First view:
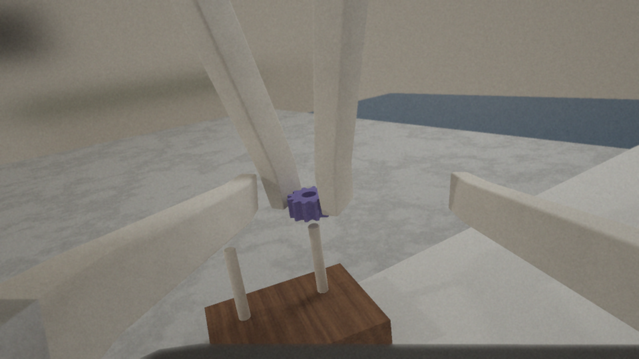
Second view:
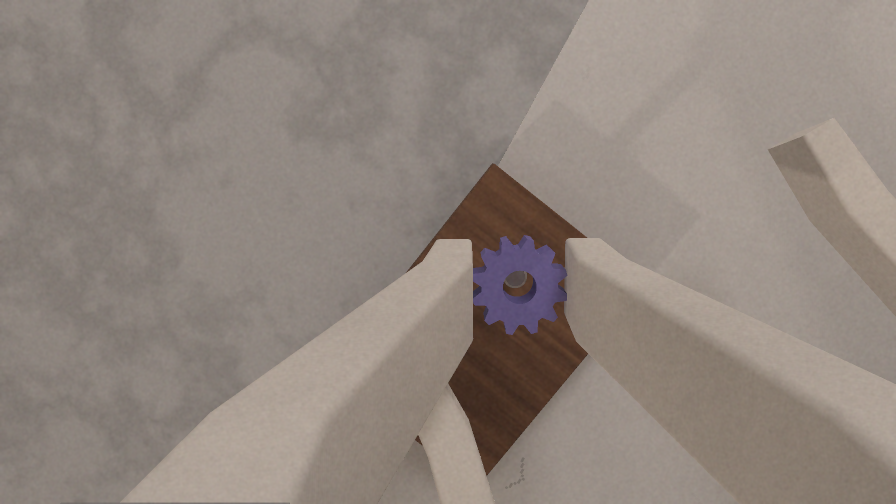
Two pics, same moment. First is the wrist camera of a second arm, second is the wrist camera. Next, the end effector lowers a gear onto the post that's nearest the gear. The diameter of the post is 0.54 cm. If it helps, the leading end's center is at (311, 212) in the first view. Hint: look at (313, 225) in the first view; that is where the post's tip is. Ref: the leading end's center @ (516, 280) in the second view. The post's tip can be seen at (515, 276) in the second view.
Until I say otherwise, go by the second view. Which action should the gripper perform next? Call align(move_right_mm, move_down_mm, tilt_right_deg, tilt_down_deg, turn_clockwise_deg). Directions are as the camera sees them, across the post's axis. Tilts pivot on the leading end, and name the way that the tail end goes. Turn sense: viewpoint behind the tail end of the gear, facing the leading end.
align(0.0, 0.0, 0, 0, 0)
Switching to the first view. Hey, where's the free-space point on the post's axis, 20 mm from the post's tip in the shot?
(307, 184)
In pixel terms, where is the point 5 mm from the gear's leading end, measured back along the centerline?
(310, 202)
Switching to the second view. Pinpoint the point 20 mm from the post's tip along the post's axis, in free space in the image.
(521, 291)
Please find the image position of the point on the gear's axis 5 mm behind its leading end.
(518, 284)
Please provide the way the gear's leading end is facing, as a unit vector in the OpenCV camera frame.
[0.02, -0.11, 0.99]
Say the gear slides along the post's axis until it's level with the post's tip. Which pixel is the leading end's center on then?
(515, 276)
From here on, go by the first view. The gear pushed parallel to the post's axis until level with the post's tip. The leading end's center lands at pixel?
(313, 225)
